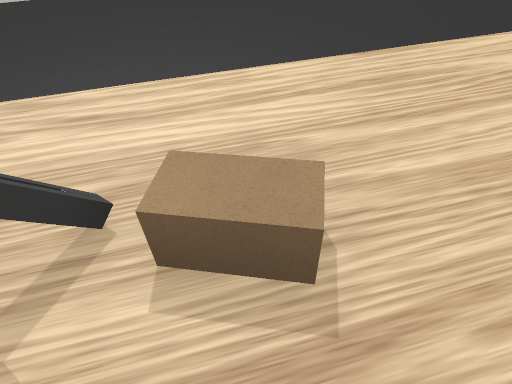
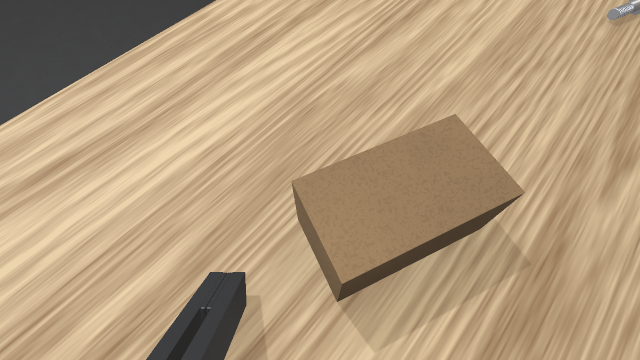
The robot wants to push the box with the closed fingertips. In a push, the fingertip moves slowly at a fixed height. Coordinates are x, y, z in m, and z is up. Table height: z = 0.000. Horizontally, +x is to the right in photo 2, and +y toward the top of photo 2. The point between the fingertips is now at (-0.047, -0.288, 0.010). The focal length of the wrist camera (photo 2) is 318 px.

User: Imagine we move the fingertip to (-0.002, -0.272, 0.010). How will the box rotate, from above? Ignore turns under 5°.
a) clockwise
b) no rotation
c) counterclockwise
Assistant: b
